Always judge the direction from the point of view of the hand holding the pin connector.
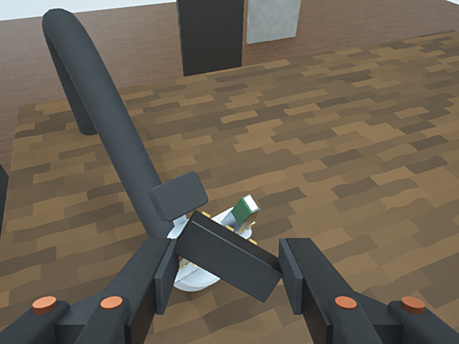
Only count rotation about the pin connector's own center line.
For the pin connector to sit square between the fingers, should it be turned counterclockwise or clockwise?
counterclockwise
